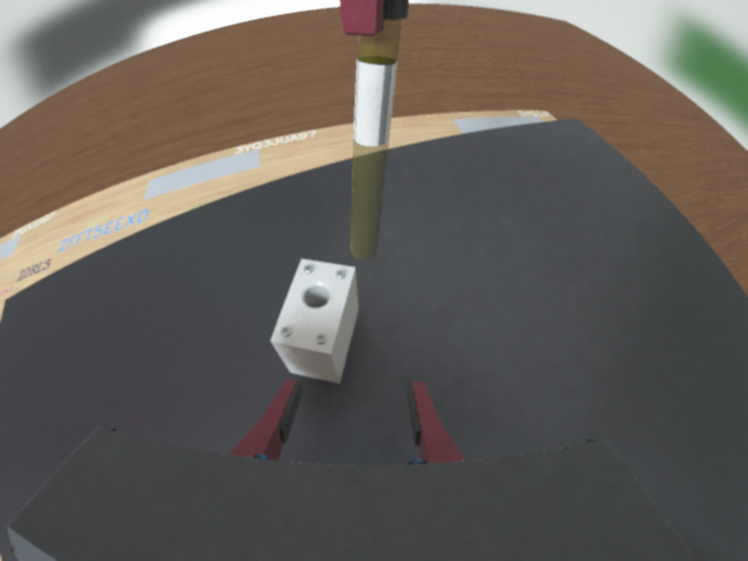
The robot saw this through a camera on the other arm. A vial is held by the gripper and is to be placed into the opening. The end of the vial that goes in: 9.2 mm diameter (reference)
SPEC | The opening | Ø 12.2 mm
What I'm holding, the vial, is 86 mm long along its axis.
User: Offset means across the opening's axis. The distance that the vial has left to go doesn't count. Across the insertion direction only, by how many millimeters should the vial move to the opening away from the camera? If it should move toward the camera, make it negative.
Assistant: +9.8 mm
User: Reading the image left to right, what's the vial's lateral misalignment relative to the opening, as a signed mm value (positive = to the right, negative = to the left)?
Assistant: +20.6 mm
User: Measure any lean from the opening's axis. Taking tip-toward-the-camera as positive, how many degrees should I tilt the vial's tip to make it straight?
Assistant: -4.2 degrees
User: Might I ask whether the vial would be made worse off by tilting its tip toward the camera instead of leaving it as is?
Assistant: Yes
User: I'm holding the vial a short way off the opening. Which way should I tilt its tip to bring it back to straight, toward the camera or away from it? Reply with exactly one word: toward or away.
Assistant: away
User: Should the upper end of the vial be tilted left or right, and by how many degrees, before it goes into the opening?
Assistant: Left, 4.7 degrees
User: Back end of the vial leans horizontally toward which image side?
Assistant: Right
